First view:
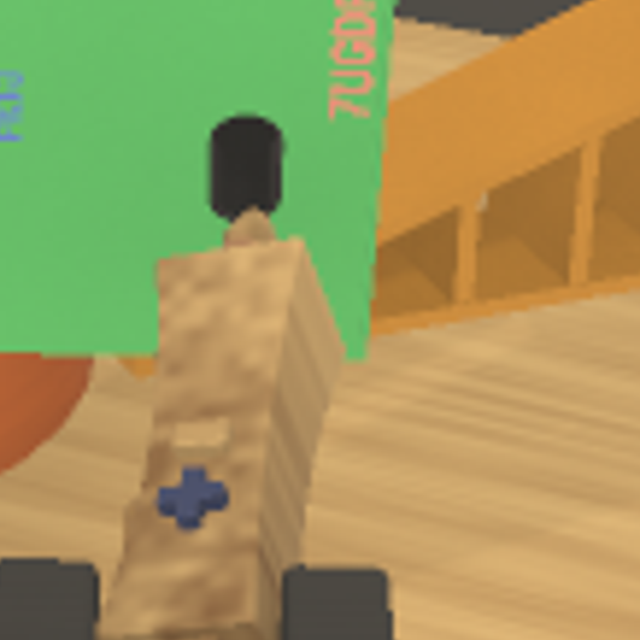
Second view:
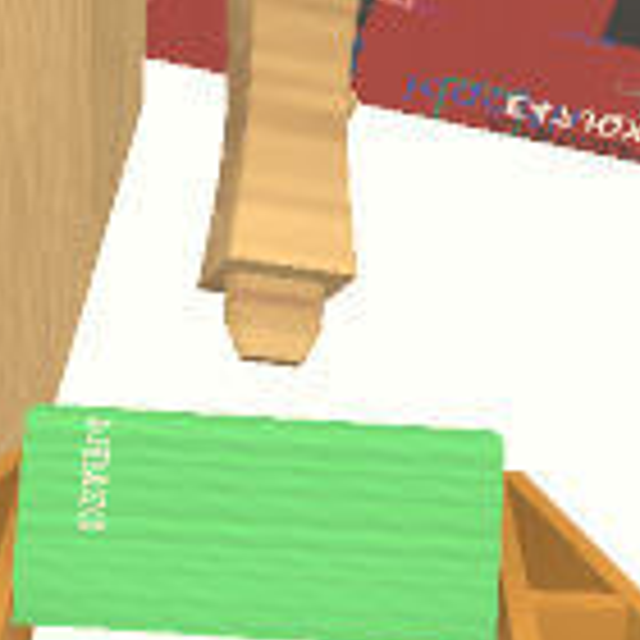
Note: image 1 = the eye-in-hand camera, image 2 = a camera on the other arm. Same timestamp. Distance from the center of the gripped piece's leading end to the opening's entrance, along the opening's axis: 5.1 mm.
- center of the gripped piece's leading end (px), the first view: (261, 237)
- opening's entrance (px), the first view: (245, 170)
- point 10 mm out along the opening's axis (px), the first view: (245, 277)
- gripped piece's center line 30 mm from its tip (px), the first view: (211, 597)
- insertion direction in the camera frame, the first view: [0.03, -0.71, 0.70]
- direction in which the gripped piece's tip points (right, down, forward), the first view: [0.13, -0.71, 0.69]
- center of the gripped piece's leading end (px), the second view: (270, 361)
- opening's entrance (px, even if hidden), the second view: (282, 429)
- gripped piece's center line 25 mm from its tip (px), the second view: (288, 60)
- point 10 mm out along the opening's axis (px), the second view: (290, 302)
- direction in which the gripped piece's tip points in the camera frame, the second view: [-0.06, 0.97, -0.23]
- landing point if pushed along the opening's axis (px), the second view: (266, 427)
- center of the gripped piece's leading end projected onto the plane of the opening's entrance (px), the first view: (261, 183)
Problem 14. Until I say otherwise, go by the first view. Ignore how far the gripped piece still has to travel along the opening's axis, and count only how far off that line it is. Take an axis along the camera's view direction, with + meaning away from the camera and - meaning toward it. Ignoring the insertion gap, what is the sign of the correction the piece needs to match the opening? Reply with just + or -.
-
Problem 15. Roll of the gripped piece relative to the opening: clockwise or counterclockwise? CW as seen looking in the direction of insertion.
counterclockwise
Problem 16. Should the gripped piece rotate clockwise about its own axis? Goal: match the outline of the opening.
yes
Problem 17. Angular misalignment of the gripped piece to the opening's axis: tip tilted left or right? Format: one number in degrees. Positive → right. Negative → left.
5.6
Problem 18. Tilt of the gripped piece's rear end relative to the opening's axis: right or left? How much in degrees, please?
left, 5.6°
